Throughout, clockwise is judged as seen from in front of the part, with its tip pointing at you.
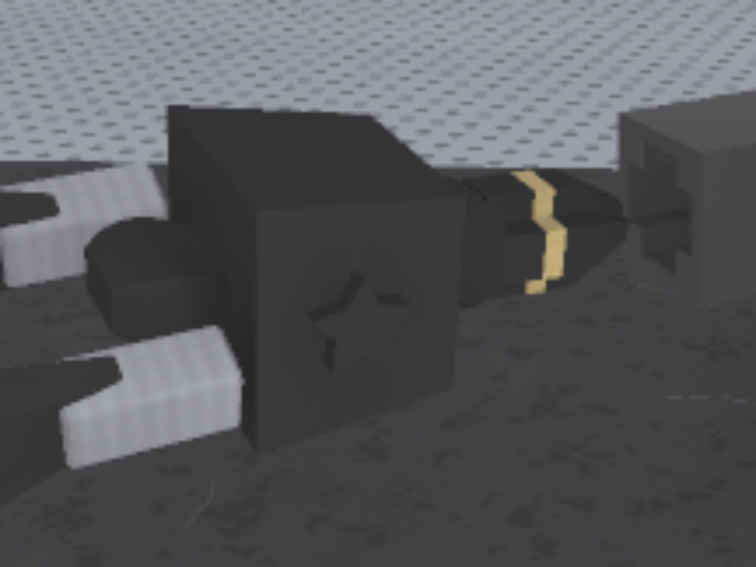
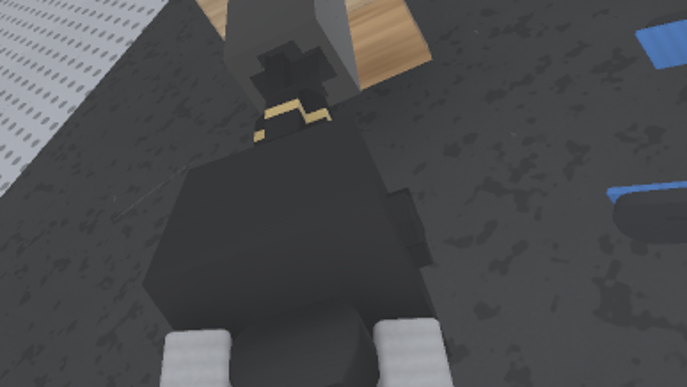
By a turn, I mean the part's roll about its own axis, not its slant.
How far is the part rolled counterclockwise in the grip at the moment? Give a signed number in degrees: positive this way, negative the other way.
-20.2
